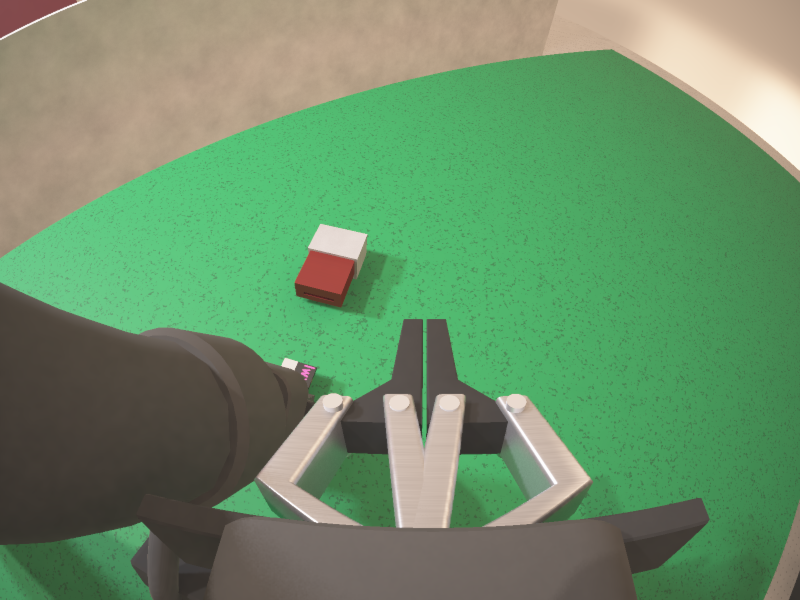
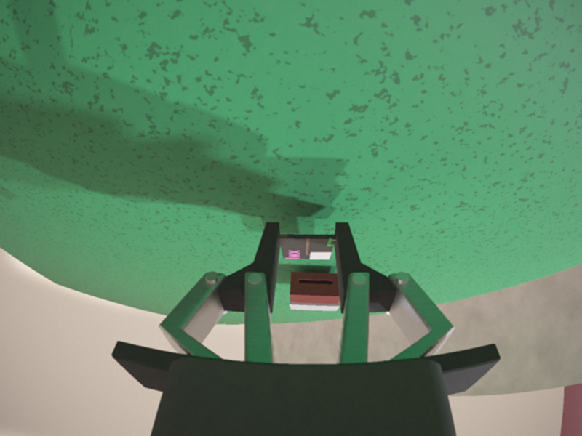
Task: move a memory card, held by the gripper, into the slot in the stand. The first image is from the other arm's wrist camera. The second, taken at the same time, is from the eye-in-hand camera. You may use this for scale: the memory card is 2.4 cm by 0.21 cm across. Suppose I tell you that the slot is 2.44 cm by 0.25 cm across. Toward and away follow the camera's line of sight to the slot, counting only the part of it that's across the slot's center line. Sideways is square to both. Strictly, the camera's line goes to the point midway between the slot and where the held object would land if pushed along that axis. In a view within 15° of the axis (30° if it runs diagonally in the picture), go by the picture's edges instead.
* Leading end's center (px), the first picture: x=301, y=363
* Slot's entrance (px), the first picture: x=318, y=296
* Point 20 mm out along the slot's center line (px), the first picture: x=309, y=317
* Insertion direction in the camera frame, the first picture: [0.22, -0.77, 0.59]
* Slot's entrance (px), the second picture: x=315, y=281
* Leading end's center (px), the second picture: x=306, y=257
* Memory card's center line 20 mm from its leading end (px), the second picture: x=307, y=245
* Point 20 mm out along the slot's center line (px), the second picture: x=316, y=274
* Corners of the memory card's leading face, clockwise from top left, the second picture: x=283, y=255, x=328, y=255, x=328, y=259, x=283, y=259
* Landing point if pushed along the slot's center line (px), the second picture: x=306, y=282
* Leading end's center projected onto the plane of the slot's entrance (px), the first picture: x=327, y=298
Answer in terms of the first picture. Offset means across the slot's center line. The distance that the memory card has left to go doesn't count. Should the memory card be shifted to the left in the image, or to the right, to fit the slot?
It should be shifted to the left.
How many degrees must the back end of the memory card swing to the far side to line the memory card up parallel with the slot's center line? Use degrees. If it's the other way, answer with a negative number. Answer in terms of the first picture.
+1.7
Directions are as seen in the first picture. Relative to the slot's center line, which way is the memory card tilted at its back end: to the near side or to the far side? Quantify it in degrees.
1.7° to the near side
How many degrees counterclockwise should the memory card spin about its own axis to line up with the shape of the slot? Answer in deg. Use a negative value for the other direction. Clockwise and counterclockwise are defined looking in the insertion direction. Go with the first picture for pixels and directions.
-2.3
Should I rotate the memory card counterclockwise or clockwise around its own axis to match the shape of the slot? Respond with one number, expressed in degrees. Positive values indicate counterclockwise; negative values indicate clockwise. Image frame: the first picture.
-2.3
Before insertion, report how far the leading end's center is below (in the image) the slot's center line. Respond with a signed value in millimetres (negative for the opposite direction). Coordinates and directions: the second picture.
+0.1
